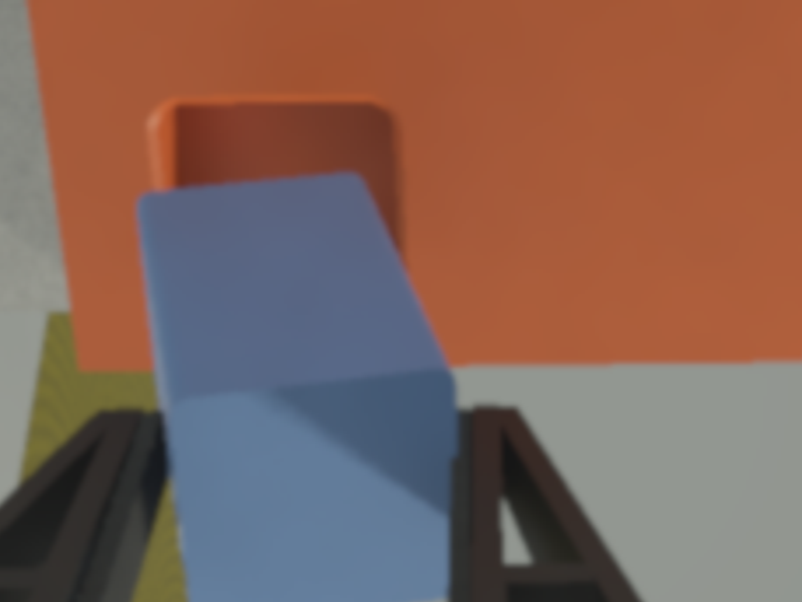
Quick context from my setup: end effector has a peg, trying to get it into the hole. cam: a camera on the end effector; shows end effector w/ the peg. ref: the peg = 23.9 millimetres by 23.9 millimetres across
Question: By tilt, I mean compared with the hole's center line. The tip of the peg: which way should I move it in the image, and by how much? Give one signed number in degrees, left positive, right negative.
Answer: -13°
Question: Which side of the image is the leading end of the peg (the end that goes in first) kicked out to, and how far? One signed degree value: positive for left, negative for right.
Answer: 13°
